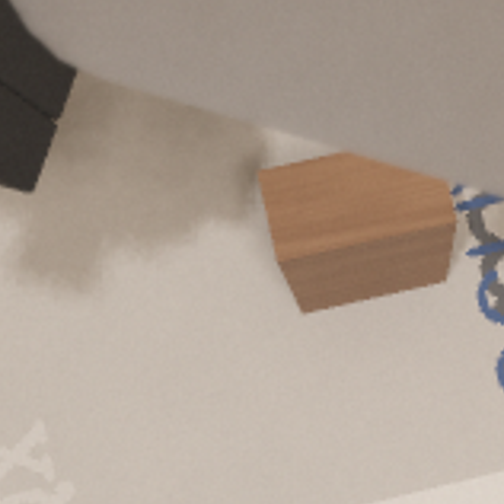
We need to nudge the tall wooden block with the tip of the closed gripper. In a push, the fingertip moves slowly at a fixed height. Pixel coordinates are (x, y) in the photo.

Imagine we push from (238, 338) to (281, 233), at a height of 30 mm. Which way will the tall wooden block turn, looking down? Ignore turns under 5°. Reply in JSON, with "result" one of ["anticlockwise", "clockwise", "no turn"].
{"result": "clockwise"}
